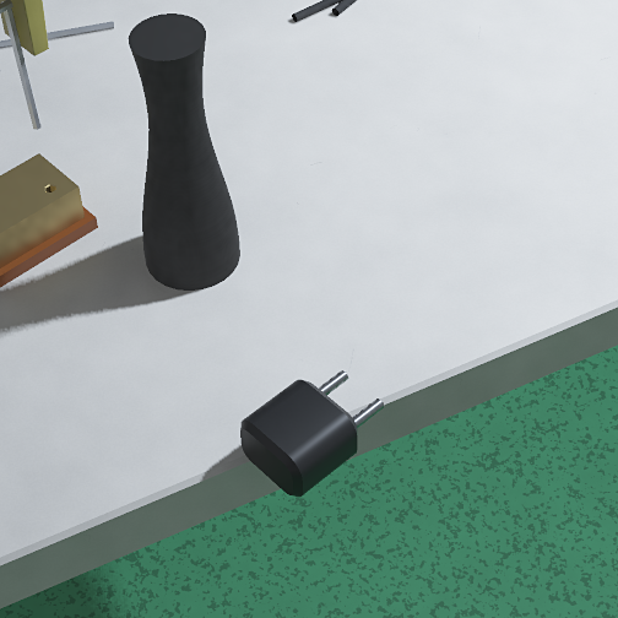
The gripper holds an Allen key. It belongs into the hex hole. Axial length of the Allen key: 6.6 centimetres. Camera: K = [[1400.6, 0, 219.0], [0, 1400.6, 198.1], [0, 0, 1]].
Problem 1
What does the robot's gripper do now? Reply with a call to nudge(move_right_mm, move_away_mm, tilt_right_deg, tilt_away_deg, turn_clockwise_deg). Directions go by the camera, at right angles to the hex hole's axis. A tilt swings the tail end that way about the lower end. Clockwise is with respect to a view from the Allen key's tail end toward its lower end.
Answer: nudge(0.1, -0.1, 2, 1, -1)
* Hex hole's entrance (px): (50, 188)
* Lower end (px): (37, 127)
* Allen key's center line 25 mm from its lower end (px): (25, 81)
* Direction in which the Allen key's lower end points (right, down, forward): [0.10, 0.70, 0.70]
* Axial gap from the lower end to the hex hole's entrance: 35 mm
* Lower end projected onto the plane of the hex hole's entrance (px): (50, 188)
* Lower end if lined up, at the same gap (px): (37, 127)
